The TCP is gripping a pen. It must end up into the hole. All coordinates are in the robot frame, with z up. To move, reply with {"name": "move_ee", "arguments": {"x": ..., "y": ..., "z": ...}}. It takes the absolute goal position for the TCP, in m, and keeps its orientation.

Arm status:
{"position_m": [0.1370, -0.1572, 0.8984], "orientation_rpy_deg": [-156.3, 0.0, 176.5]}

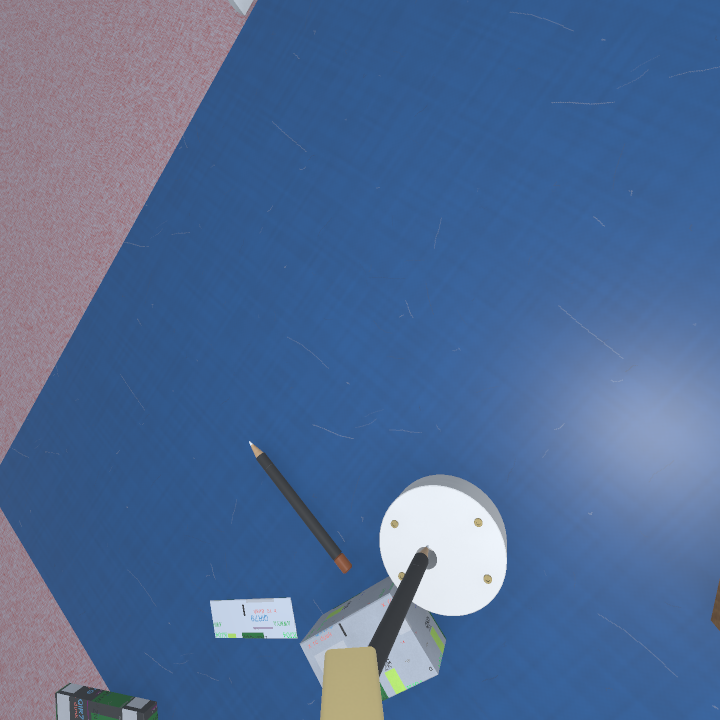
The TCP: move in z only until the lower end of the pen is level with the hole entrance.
{"name": "move_ee", "arguments": {"x": 0.1370, "y": -0.1572, "z": 0.8911}}
